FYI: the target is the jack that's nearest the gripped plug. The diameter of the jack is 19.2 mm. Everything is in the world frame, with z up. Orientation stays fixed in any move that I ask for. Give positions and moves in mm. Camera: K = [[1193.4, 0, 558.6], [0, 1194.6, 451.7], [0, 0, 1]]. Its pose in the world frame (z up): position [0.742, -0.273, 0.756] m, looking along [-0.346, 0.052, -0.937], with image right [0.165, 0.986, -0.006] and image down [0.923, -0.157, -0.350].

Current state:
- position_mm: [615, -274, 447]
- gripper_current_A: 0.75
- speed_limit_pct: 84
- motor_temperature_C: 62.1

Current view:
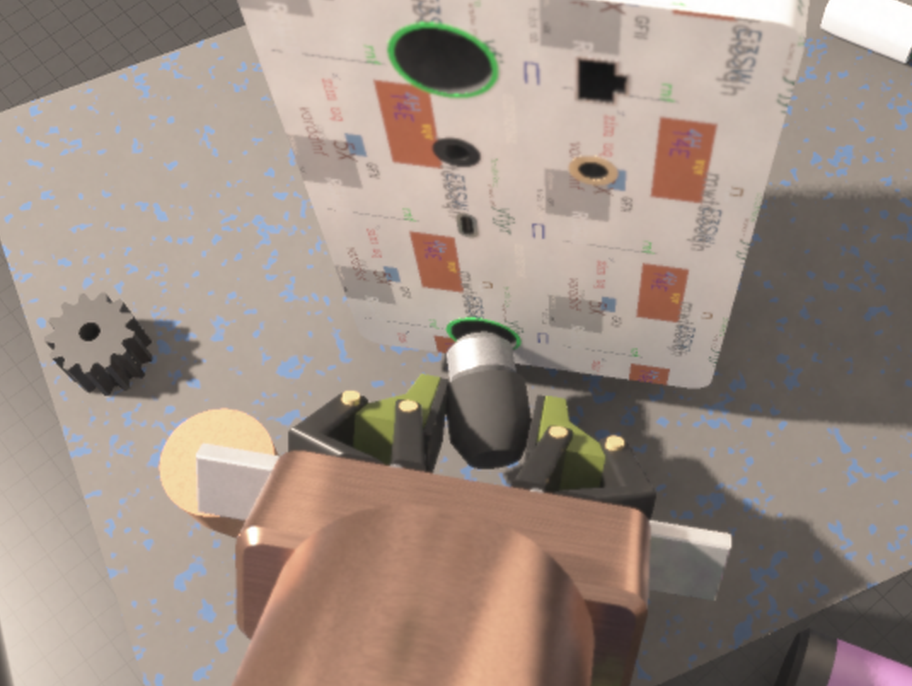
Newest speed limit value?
84%
